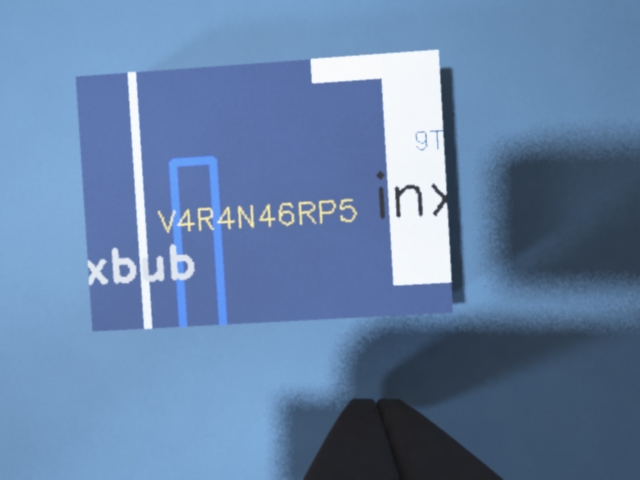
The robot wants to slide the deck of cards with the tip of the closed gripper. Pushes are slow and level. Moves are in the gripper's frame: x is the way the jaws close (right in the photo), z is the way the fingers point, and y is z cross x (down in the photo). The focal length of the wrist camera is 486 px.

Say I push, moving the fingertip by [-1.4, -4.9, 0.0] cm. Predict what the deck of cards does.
It slides, and turns counterclockwise by about 10° (seen from above).

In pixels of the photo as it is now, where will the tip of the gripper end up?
[323, 237]

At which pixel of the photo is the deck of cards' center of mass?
[267, 196]

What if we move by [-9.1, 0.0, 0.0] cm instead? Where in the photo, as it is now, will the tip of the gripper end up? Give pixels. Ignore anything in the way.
[50, 411]
